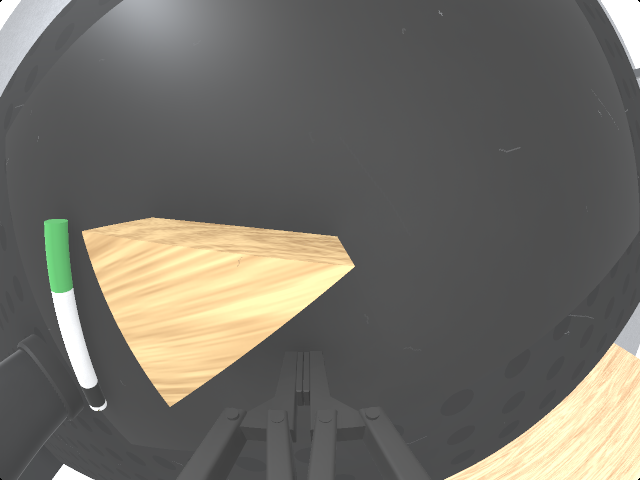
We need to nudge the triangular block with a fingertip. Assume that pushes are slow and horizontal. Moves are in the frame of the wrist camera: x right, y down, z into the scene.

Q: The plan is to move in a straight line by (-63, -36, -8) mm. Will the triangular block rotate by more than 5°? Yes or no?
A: Yes

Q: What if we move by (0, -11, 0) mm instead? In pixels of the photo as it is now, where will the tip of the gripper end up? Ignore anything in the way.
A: (303, 337)
